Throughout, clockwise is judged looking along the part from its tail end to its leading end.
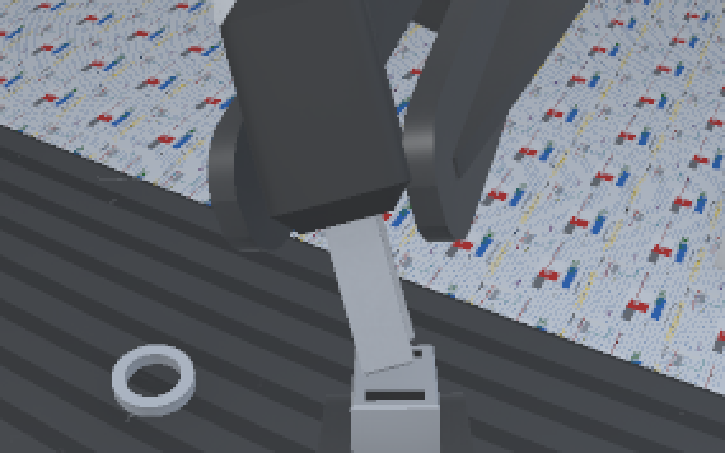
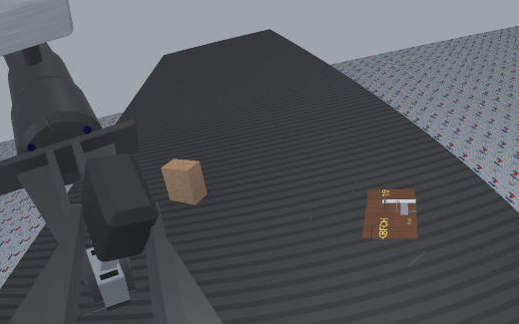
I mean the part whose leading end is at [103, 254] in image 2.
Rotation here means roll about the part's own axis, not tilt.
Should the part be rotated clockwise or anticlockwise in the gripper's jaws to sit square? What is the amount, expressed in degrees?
Clockwise, 17°
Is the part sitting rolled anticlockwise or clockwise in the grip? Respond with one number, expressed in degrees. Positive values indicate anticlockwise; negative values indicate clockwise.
17
